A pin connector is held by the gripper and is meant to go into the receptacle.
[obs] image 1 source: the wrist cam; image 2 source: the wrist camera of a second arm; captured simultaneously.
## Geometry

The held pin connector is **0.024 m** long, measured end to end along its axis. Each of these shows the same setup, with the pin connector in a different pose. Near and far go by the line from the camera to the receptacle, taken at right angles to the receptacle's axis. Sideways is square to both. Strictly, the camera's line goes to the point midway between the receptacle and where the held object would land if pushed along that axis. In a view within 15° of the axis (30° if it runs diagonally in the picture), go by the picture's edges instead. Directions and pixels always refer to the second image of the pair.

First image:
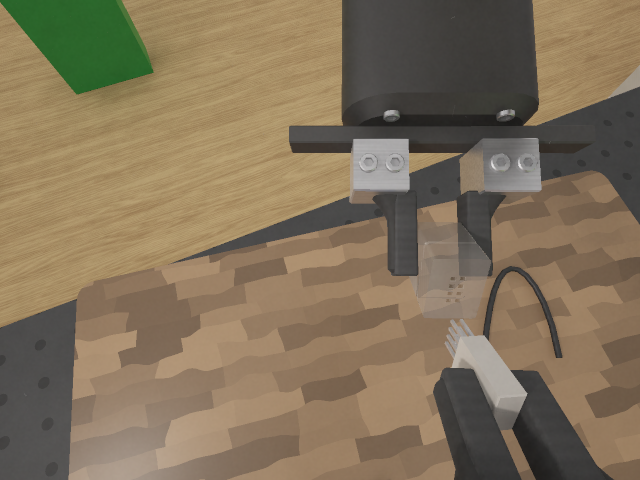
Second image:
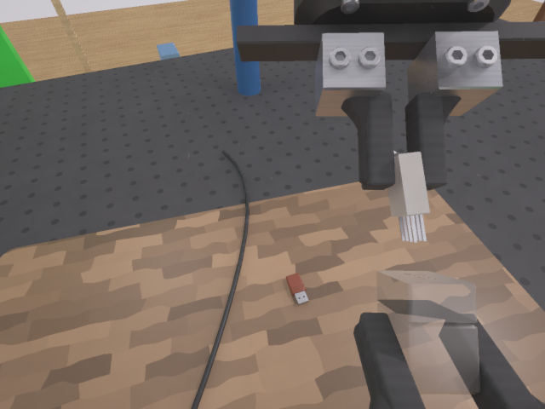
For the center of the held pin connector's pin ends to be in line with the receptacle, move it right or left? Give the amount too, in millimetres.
right, 1.2 mm

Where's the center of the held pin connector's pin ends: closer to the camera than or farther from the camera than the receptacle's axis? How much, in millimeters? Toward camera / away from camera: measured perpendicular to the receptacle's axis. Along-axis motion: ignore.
farther, 7.3 mm
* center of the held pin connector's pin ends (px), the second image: (413, 240)
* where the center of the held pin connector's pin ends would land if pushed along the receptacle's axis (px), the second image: (414, 272)
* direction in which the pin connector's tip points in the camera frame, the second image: [0.12, 0.99, -0.07]

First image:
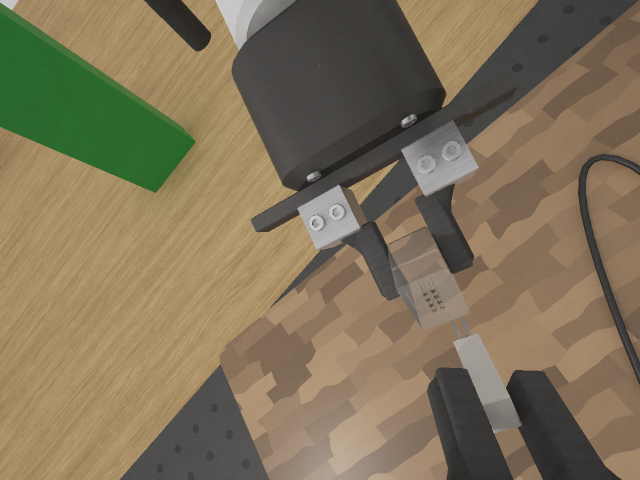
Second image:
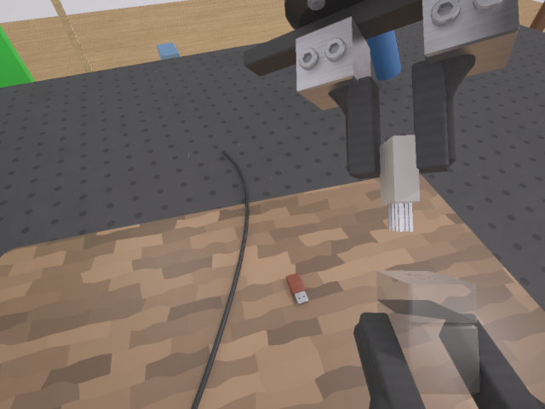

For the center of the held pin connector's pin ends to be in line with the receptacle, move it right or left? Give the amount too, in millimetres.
right, 4.3 mm
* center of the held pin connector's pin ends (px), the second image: (399, 231)
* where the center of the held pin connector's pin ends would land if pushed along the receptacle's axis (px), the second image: (401, 275)
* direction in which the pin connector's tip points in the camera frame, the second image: [0.02, 1.00, -0.04]

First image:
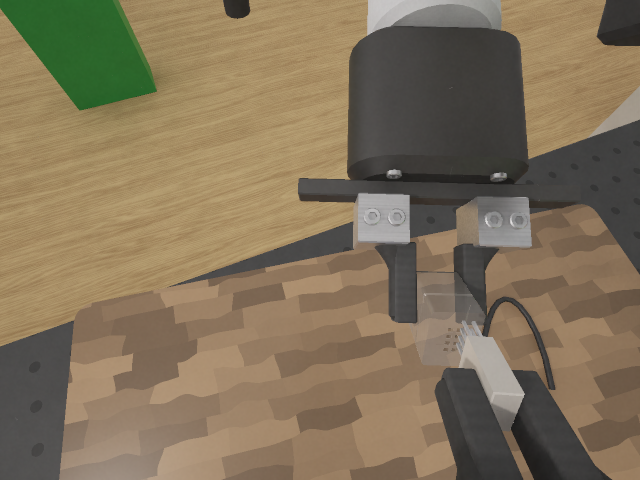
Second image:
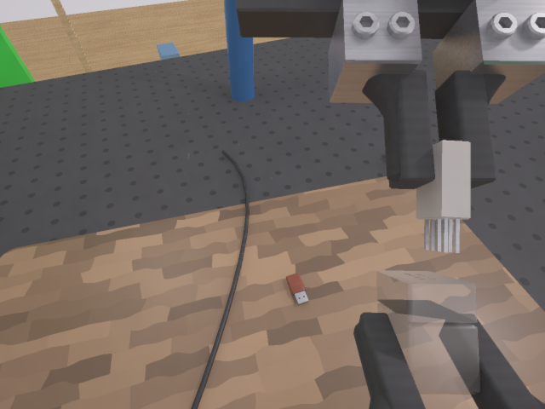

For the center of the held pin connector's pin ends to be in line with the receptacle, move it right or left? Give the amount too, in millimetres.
left, 4.7 mm

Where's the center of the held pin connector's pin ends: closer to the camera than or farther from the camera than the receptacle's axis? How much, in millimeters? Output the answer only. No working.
closer, 7.7 mm
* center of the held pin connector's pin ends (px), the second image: (440, 251)
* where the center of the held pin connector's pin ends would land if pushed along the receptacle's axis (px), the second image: (441, 283)
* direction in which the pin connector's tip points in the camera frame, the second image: [-0.06, 1.00, -0.08]

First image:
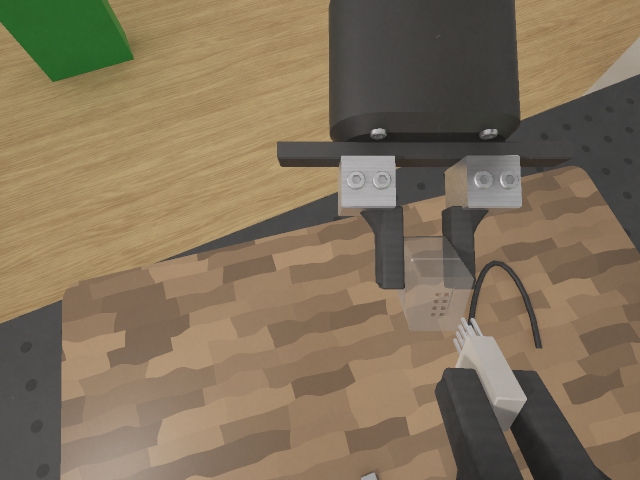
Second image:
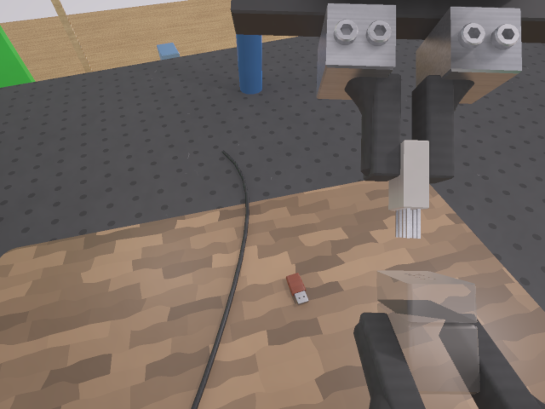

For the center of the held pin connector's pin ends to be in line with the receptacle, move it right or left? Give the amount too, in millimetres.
right, 2.6 mm

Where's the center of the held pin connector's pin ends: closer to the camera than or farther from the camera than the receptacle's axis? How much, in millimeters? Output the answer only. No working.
closer, 1.5 mm
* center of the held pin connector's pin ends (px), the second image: (407, 237)
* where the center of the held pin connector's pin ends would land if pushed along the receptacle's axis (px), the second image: (408, 276)
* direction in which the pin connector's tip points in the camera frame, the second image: [-0.04, 1.00, -0.08]
